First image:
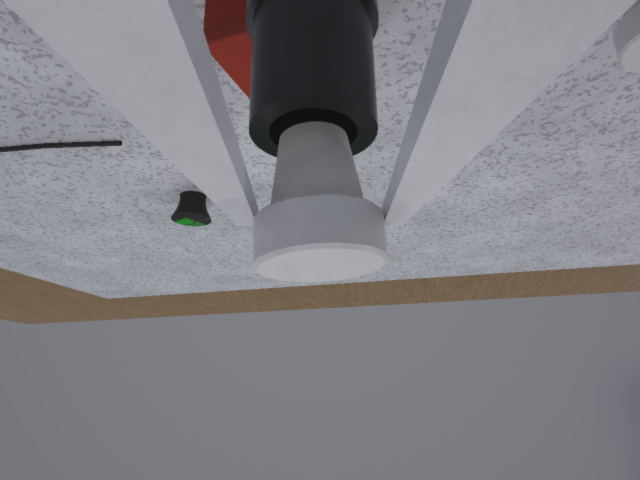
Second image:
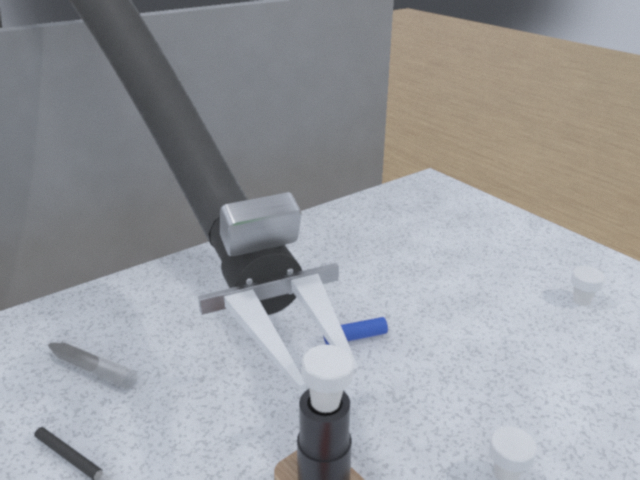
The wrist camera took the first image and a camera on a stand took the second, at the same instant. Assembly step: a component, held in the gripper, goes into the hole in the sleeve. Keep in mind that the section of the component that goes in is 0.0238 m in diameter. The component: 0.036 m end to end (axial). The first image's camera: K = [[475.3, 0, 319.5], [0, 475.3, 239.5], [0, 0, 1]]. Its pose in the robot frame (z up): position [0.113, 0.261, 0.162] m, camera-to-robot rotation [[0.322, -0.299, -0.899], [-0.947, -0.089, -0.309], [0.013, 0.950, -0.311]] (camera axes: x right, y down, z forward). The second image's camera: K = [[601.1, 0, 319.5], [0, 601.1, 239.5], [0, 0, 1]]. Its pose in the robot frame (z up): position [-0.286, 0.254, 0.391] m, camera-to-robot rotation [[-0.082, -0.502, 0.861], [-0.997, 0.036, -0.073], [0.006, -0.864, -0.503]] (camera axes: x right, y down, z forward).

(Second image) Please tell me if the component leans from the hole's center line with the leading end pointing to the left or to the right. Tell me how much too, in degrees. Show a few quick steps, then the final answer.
Leading end at (325, 402)
30 mm back along its center line: (327, 367)
If it were straight, that would be at (325, 367)
The difference has a component of 1.9 px to the right
At about 1.56 px/mm, that's 1.9 / 1.56 = 1.2 mm
Its tail end leans asin(1.2 / 30) = 2° that way, so its leading end points to the left
Final answer: 2° left

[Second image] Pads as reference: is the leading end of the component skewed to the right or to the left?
Left

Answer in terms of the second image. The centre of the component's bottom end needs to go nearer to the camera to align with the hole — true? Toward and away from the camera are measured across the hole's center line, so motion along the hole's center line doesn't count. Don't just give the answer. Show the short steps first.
The second image: leading end at (325, 402), hole at (324, 402)
The first image: leading end at (313, 140), hole at (313, 133)
Let g be the gap along the axis, d the offset away from the second image's camera, and s the offset to the right in the second image
s ≈ 0.3 mm
In the second image it looks 0.5 mm out along the axis: 0.7 g + 0.71 d = 0.5
In the first image it looks 1.7 mm out along the axis: 0.86 g - 0.47 d + 0.21 s = 1.7
Solving: g = 1.5 mm, d = -0.8 mm
Final answer: No

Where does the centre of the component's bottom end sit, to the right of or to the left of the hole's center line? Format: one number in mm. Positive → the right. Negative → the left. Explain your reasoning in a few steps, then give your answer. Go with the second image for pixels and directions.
Leading end at (325, 402), hole at (324, 402)
Gap along the axis ≈ 1.5 mm
Pushed straight in, it lands at (325, 403)
Its miss has a component of 0.5 px to the right
Scale that way ≈ 1.5 px/mm
Offset = 0.5 / 1.5 = 0.3 mm
Final answer: 0.3
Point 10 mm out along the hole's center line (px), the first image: (313, 167)
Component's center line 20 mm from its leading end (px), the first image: (317, 208)
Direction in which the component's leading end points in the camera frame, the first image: [-0.06, -0.95, 0.31]
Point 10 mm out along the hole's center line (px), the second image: (324, 391)
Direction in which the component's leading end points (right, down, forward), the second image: [-0.05, 0.87, 0.49]
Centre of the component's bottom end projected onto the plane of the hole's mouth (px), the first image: (313, 135)

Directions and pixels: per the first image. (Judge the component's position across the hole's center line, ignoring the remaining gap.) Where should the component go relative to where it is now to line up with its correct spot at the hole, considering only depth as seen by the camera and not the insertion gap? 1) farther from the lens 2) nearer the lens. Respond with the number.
2

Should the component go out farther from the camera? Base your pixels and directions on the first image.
No
